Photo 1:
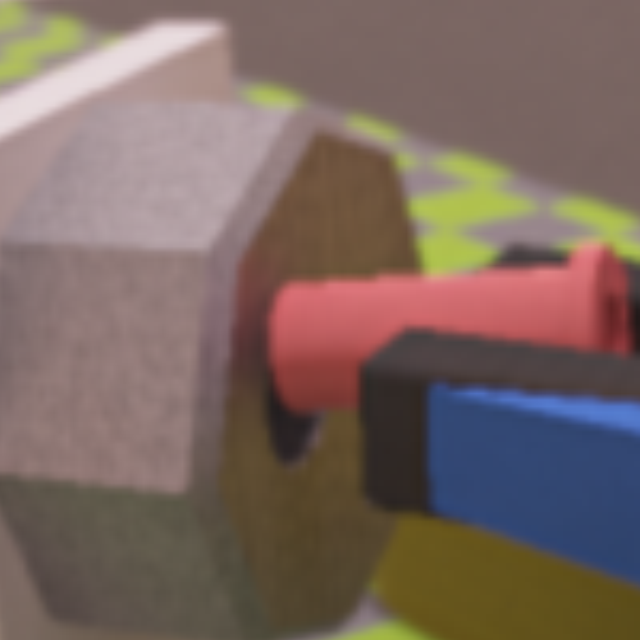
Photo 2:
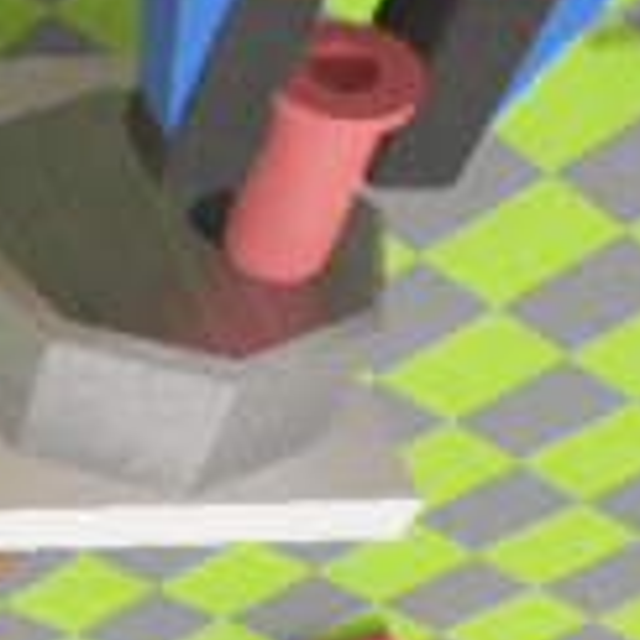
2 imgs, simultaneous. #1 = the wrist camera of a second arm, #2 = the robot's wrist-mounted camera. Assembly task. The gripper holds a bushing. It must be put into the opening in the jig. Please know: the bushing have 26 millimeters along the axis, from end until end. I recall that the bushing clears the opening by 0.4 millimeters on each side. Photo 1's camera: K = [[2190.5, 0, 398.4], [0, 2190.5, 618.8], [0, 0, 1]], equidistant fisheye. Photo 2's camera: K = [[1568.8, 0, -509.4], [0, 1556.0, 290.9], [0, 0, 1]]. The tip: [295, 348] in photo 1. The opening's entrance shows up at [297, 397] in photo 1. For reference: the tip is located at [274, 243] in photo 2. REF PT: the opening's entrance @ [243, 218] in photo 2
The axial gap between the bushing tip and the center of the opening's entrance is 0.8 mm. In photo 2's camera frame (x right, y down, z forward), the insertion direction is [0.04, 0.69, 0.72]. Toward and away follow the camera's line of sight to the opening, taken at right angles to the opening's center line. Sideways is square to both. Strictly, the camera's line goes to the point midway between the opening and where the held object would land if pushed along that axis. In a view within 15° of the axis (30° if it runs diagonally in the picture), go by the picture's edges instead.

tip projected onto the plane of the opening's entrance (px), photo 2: [271, 249]
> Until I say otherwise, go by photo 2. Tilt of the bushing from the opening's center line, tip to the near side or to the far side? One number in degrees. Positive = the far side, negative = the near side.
+8
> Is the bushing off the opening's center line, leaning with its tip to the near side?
no
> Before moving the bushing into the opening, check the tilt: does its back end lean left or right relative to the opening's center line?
left
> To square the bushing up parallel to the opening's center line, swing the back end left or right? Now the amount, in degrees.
2 degrees right
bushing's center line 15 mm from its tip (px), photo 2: [312, 146]
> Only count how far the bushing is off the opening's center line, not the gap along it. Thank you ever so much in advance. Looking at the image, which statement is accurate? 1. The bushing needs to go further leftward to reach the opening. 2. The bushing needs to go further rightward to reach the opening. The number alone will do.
1
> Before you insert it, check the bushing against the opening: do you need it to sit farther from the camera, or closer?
Farther
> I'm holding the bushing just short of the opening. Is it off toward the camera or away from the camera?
It's off toward the camera.
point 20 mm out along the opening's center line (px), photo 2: [305, 71]
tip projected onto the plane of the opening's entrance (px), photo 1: [285, 348]
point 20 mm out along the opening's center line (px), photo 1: [535, 420]
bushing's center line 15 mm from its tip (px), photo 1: [479, 338]
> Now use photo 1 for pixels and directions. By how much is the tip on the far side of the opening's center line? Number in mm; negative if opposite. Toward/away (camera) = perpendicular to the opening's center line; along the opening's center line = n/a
-3.1
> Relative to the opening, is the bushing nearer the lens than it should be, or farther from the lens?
Nearer
